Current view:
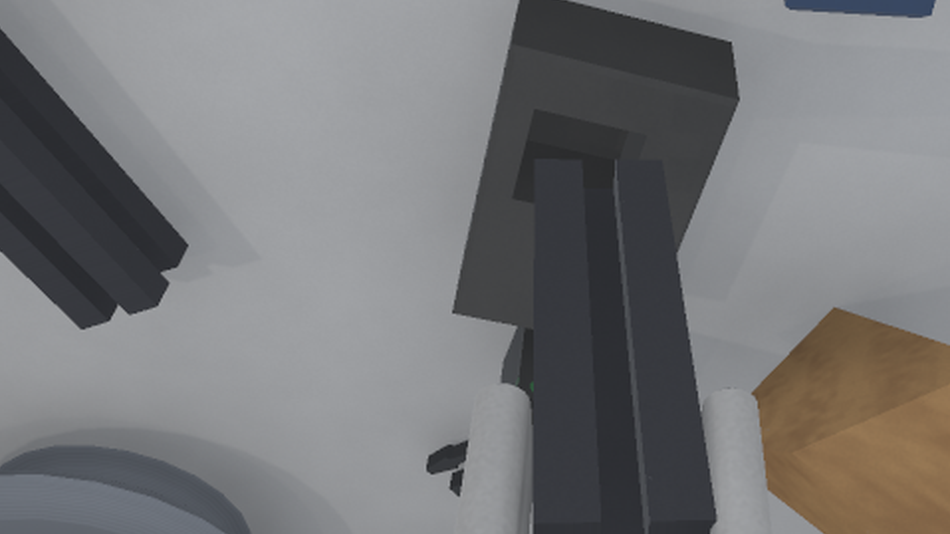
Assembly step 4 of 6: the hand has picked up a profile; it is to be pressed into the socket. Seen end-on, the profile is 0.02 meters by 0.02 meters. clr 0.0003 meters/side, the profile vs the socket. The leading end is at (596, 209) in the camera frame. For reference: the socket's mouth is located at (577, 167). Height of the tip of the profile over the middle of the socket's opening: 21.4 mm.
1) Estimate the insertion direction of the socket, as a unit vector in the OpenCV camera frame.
[0.01, -0.67, 0.74]

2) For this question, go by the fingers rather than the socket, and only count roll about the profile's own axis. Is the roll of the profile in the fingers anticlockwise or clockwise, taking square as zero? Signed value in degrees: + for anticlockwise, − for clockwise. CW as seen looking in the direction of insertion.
-2

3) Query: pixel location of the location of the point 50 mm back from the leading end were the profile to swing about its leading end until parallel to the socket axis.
(584, 454)

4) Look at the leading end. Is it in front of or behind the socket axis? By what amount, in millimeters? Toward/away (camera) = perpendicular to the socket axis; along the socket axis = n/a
In front, 7 mm

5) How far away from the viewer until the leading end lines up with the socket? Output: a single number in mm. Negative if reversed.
7

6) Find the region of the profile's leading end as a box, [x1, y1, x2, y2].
[534, 159, 662, 256]

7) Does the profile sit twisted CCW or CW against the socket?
It sits twisted 12° CCW.

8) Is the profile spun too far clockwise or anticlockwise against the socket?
anticlockwise

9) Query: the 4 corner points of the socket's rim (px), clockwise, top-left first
(534, 108), (647, 135), (617, 221), (511, 198)

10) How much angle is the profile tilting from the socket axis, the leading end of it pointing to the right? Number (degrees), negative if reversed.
-4

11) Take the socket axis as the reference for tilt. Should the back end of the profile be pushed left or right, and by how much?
Left, 4°

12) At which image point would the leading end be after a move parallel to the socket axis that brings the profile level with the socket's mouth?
(600, 135)

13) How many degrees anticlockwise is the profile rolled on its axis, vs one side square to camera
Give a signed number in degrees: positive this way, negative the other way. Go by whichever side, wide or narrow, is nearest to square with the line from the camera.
-5

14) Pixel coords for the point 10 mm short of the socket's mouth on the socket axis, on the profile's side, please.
(575, 201)
